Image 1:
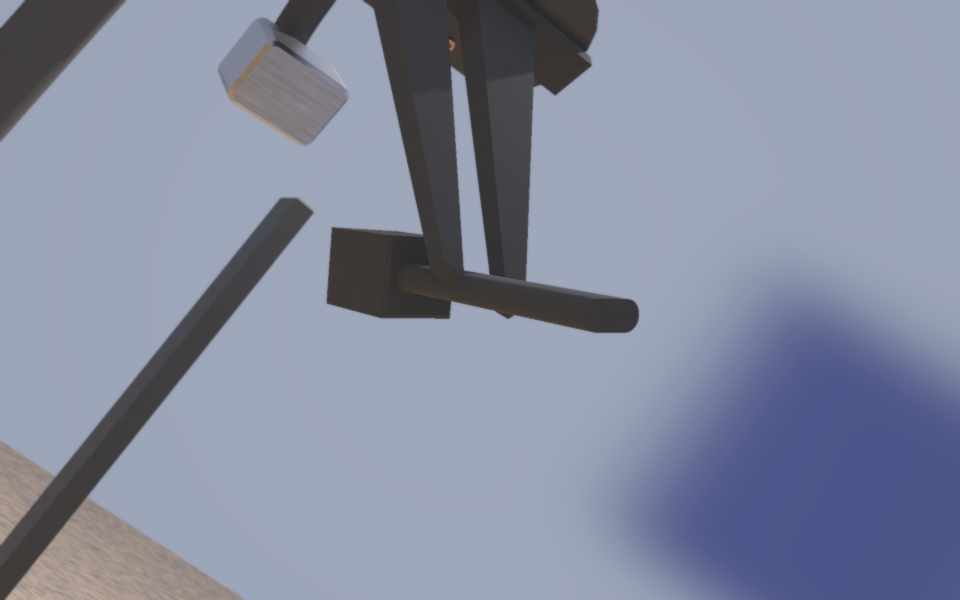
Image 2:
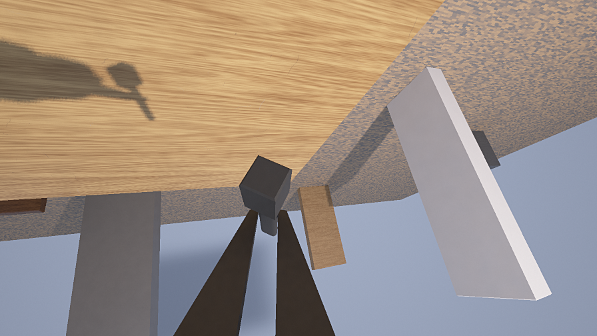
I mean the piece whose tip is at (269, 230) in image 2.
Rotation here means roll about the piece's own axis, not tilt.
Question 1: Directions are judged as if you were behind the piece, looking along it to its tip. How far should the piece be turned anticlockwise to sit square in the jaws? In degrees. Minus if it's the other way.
24
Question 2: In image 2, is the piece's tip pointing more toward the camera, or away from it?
Away
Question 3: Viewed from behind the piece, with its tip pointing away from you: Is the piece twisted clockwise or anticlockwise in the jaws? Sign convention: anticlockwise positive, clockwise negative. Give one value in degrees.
-24
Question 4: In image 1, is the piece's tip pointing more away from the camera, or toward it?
Toward
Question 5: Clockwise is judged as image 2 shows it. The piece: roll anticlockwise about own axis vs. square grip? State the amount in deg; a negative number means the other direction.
-24
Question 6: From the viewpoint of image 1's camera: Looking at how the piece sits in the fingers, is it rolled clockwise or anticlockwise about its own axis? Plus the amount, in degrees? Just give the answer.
Anticlockwise, 24°
